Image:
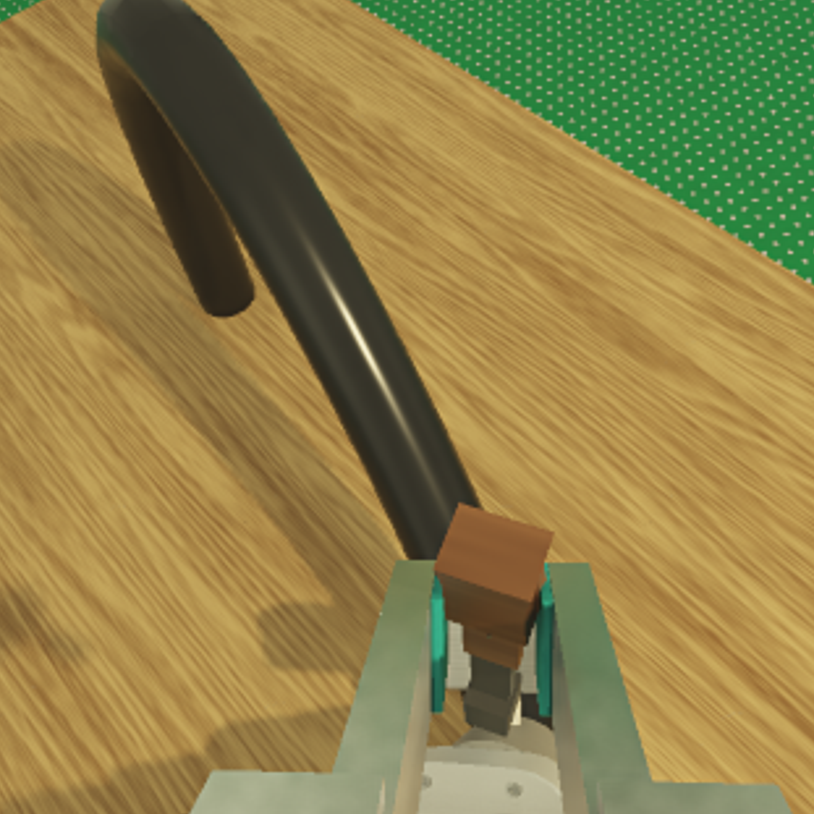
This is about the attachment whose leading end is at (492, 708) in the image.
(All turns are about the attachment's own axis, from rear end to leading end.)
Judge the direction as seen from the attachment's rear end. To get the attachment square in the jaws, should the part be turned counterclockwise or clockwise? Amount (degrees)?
18° counterclockwise
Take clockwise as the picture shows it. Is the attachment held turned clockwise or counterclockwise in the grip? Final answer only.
clockwise
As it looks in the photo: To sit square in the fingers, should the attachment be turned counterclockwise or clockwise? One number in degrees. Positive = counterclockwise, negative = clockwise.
18
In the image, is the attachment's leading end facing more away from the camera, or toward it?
away
